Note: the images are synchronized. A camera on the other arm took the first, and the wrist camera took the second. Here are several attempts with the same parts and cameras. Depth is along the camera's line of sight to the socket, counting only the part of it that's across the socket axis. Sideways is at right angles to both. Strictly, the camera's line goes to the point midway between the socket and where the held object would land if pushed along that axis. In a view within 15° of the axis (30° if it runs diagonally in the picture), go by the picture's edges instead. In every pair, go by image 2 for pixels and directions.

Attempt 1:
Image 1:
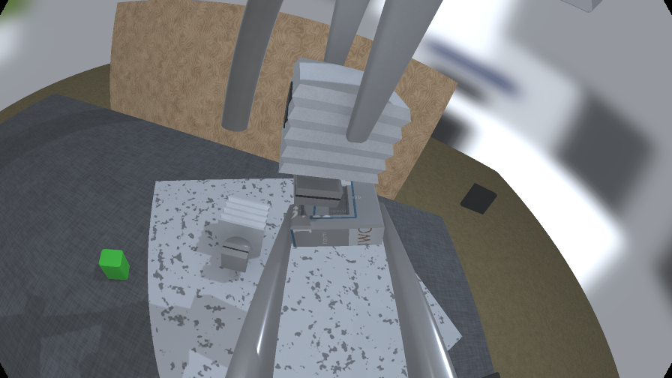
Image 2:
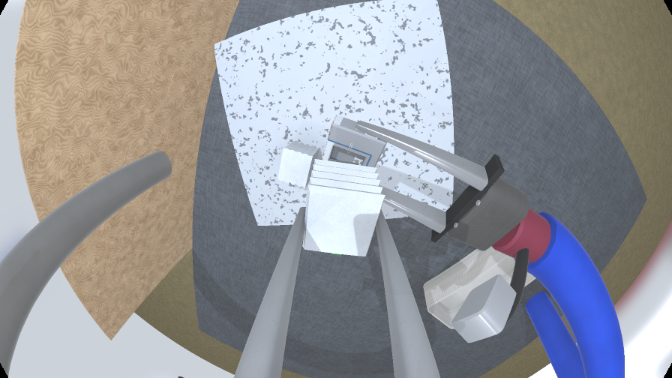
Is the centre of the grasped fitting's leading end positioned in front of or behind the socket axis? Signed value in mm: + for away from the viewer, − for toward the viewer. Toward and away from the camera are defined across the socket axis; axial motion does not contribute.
6
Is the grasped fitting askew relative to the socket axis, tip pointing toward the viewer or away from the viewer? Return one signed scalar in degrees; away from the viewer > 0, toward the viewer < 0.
17
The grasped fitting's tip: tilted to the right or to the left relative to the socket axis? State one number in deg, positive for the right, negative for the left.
-8
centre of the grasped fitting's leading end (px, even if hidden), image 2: (341, 173)
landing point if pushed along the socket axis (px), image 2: (342, 169)
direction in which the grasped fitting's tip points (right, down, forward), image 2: [0.02, -0.51, 0.86]
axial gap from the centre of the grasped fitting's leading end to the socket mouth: 6 mm

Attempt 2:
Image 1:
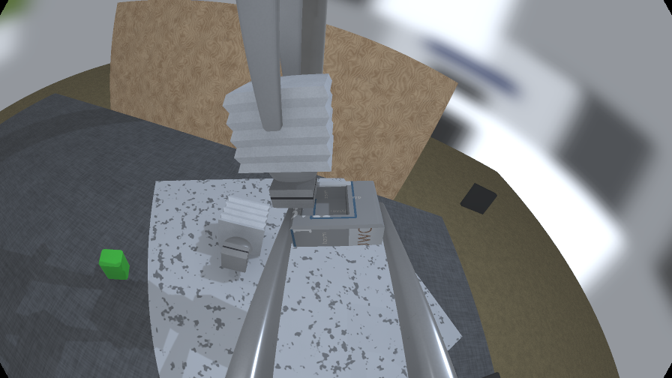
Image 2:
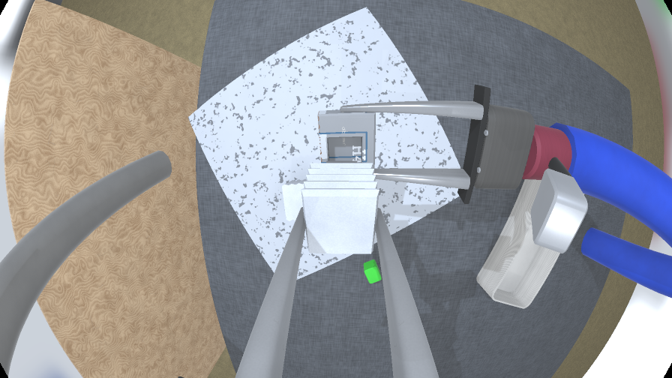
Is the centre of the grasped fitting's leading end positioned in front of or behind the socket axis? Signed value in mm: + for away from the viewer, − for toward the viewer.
18
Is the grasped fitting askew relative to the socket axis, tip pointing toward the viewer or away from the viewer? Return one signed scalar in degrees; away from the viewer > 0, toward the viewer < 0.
0
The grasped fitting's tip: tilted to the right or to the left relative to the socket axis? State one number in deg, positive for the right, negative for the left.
1
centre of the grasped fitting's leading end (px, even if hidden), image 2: (341, 173)
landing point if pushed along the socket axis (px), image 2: (341, 173)
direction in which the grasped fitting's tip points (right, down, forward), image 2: [0.04, -0.50, 0.86]
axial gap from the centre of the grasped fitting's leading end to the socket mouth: 0 mm

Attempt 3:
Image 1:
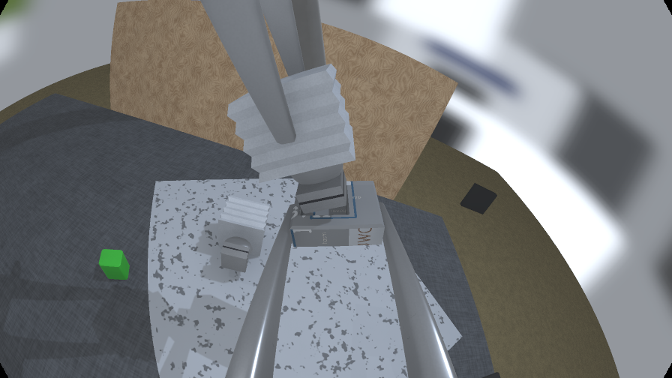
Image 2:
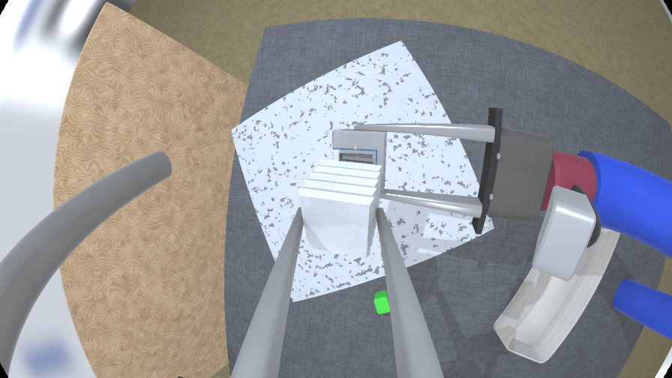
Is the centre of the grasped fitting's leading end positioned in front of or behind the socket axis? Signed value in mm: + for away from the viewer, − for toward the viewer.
-3
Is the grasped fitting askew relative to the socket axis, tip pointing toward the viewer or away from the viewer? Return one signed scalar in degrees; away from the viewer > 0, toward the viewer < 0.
-14
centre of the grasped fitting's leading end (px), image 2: (358, 170)
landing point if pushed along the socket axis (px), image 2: (359, 168)
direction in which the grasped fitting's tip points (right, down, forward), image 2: [0.28, -0.56, 0.78]
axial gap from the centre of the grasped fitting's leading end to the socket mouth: 4 mm

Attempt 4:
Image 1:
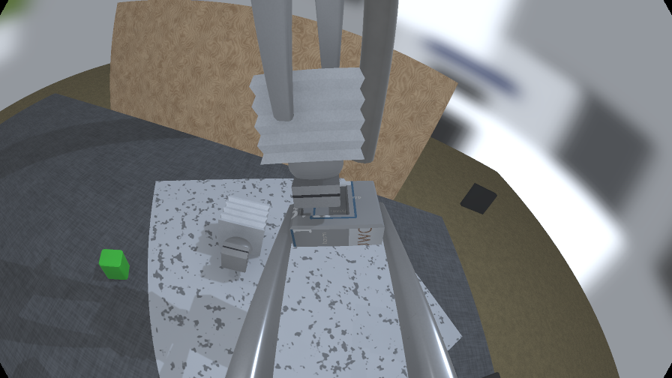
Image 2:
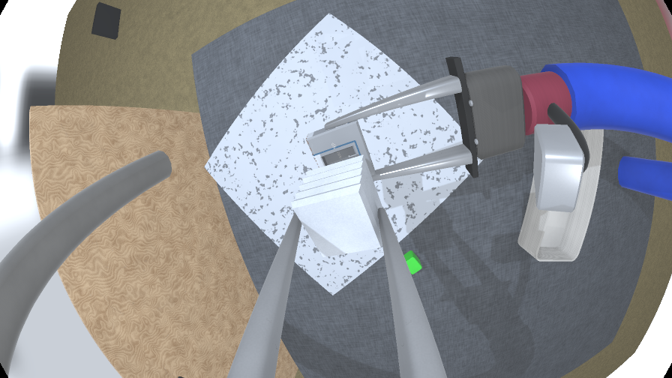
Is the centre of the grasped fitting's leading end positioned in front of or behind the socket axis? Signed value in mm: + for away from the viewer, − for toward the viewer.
1
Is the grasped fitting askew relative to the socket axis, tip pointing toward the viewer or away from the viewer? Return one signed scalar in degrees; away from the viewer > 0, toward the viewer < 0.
-3
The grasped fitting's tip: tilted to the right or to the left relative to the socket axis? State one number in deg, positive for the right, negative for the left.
7
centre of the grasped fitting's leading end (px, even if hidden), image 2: (349, 170)
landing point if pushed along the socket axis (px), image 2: (349, 167)
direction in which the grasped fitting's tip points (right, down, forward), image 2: [0.14, -0.55, 0.82]
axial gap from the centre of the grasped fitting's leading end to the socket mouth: 6 mm

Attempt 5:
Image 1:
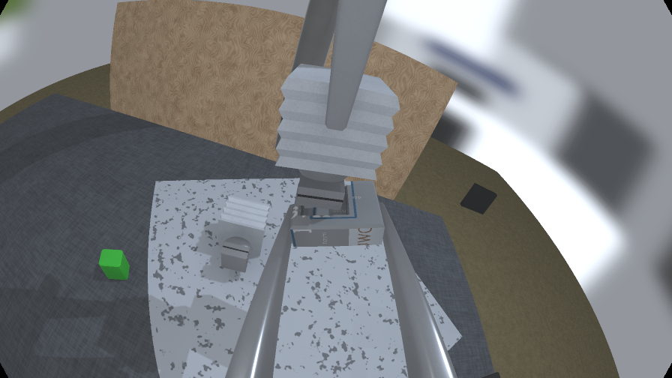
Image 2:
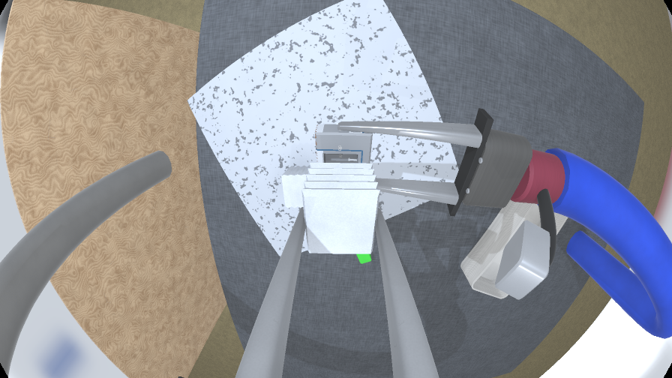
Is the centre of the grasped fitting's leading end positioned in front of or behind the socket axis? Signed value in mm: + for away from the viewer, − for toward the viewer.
3
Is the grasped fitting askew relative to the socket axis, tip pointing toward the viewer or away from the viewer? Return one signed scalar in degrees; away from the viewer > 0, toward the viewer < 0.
12
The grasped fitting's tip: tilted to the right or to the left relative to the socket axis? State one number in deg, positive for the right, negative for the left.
-1
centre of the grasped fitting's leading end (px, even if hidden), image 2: (341, 173)
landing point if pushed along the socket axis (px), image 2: (341, 170)
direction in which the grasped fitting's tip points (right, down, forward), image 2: [0.02, -0.51, 0.86]
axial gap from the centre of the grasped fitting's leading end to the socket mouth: 4 mm
